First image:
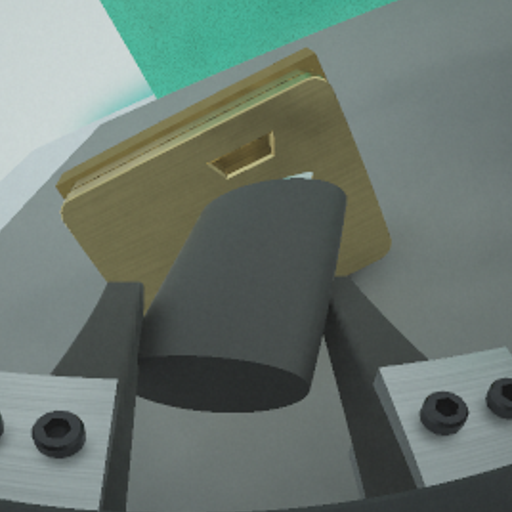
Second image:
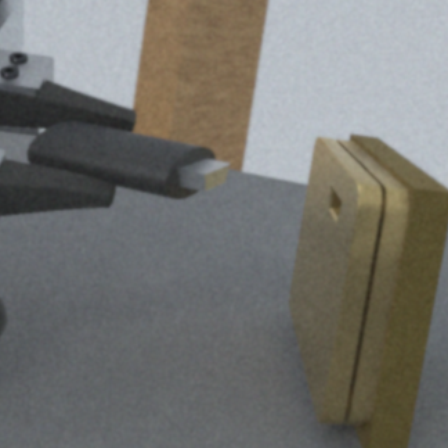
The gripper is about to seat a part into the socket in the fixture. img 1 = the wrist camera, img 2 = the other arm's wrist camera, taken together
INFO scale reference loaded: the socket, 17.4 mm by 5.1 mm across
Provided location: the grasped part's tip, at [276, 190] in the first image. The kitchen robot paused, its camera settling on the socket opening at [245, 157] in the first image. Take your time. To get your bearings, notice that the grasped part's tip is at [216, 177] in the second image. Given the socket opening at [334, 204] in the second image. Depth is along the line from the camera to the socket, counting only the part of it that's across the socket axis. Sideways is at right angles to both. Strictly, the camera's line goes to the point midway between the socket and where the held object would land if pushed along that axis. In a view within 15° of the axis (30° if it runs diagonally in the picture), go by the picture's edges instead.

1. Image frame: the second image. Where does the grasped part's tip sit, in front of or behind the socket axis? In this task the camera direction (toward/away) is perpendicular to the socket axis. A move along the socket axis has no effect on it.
in front
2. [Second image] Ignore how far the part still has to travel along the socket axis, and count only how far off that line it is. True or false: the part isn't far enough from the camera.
True
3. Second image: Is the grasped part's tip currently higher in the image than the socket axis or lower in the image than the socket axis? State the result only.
higher
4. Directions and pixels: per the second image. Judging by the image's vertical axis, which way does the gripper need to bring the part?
Down
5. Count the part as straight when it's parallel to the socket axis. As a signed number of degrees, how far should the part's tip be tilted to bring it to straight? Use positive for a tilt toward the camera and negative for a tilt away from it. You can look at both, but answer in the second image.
-23.1°
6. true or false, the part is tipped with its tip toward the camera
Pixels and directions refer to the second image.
true
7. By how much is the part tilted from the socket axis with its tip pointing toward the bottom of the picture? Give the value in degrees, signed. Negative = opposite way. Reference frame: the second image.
4.7
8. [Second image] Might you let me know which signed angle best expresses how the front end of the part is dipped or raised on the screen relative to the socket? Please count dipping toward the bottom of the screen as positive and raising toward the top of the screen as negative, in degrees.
+4.7°
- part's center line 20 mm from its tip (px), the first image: [251, 260]
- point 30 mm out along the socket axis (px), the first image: [261, 211]
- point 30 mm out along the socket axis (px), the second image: [225, 191]
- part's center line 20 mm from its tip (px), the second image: [147, 163]
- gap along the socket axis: 32.9 mm
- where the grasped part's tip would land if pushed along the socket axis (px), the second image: [339, 193]
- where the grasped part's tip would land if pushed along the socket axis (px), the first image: [254, 135]
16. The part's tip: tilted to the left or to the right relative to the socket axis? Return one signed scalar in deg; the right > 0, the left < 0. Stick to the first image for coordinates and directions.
23.3
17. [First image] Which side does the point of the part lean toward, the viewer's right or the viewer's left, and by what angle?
The viewer's right, 23.3°
